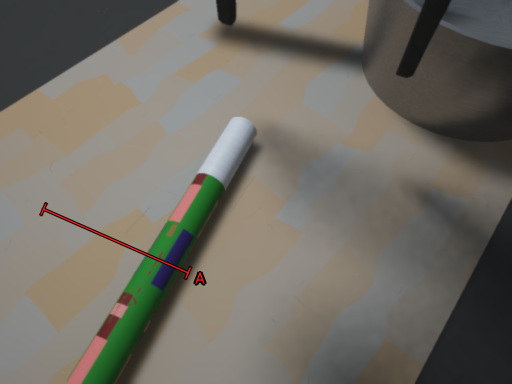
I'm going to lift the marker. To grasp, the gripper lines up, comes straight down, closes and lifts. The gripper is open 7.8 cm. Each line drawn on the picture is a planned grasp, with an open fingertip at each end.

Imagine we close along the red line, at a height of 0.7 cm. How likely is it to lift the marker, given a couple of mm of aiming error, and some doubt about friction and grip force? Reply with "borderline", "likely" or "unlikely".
likely
